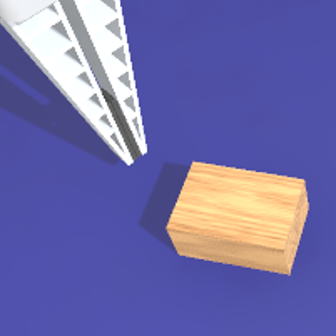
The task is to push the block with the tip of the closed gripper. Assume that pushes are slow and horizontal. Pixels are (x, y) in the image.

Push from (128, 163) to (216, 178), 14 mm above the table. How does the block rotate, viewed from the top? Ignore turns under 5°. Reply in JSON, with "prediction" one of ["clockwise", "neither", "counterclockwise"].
{"prediction": "clockwise"}
